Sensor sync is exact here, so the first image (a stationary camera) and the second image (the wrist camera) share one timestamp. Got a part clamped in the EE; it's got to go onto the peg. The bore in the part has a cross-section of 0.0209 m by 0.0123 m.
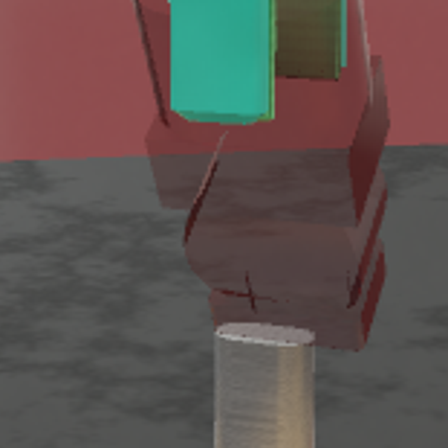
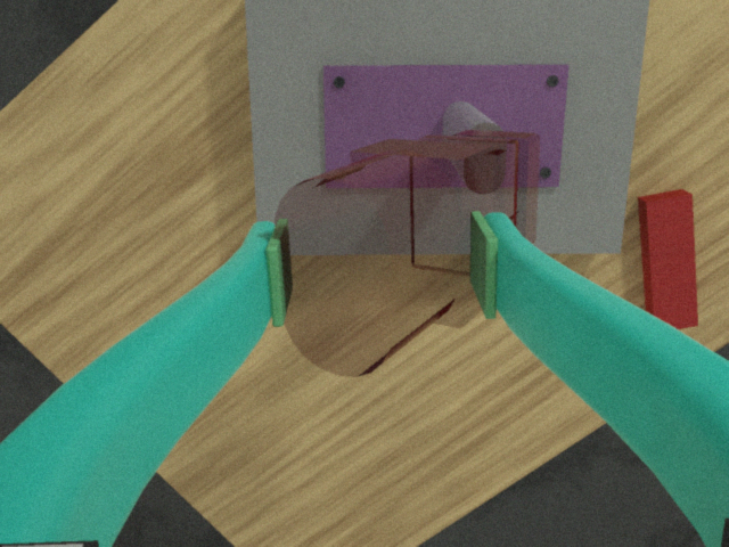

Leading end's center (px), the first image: [301, 301]
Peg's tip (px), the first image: [264, 333]
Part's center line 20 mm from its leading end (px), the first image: [288, 232]
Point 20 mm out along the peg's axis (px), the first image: [265, 237]
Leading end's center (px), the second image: [499, 186]
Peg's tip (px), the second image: [485, 158]
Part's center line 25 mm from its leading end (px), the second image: [462, 207]
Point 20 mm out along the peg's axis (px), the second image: [497, 172]
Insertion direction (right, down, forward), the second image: [-0.01, -0.33, 0.94]
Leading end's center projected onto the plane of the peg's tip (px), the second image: [495, 181]
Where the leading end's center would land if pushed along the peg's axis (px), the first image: [300, 332]

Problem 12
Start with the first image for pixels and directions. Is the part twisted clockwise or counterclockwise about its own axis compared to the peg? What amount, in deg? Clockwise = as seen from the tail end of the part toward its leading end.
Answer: Counterclockwise, 2°

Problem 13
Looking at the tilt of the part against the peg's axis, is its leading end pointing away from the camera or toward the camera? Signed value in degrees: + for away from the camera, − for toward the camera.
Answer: 31

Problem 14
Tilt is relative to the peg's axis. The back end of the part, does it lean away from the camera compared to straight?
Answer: No

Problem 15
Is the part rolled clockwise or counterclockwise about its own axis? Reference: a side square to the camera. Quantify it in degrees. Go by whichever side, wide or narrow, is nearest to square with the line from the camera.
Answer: Clockwise, 22°

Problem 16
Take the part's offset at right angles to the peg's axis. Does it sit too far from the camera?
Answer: Yes.

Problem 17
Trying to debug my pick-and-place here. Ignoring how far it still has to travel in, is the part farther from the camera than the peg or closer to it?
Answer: Farther

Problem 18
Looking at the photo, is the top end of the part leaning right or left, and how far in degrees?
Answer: Left, 8°

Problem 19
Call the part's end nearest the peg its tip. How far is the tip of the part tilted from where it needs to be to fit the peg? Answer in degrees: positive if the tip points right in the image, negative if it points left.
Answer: +8°

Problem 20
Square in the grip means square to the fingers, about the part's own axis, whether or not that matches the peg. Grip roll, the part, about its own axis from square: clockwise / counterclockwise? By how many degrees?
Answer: 0°

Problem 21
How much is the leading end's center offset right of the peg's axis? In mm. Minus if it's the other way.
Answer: 7.3

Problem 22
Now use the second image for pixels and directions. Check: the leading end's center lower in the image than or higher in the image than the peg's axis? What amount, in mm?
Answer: Lower, 6.6 mm
